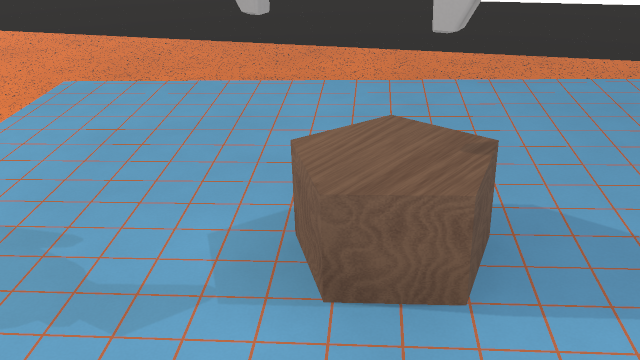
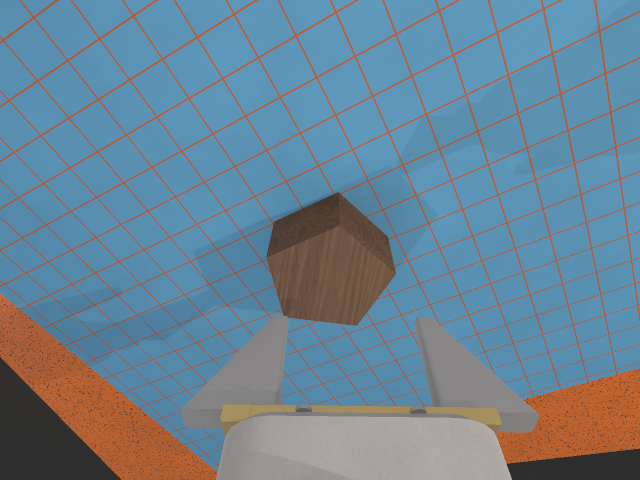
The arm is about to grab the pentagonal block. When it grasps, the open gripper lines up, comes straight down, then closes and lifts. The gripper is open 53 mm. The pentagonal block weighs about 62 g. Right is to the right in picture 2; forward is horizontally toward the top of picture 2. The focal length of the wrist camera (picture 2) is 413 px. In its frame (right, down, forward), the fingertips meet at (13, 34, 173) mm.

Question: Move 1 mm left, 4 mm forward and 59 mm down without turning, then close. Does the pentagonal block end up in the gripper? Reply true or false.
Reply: false

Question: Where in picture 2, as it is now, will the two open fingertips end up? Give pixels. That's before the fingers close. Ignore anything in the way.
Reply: (294, 237) and (394, 237)

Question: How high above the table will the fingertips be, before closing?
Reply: 18 mm

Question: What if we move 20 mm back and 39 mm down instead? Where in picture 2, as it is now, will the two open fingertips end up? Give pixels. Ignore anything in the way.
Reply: (295, 295) and (397, 296)

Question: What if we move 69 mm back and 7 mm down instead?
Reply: (294, 407) and (396, 408)

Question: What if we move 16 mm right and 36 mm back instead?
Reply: (325, 377) and (439, 378)

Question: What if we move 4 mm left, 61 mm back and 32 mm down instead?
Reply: (290, 359) and (384, 360)

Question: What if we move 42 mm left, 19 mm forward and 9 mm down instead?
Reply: (185, 271) and (313, 272)

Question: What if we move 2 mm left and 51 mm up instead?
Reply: (268, 435) and (437, 437)

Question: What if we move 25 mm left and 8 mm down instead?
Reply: (233, 307) and (355, 308)

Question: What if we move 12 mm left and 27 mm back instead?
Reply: (265, 364) and (381, 365)
